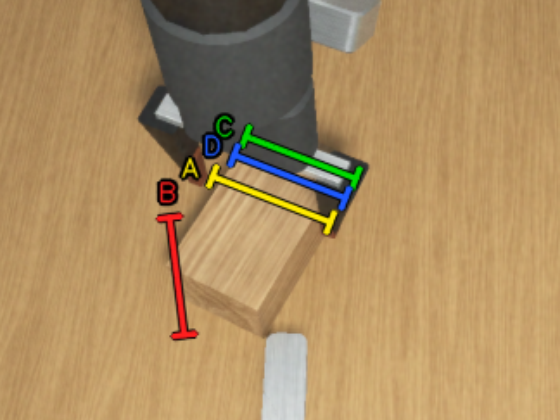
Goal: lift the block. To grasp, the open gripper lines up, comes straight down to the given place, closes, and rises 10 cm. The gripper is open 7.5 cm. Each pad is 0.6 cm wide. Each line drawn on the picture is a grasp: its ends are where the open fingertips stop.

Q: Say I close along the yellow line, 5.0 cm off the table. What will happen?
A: The fingers miss it, and close on air.
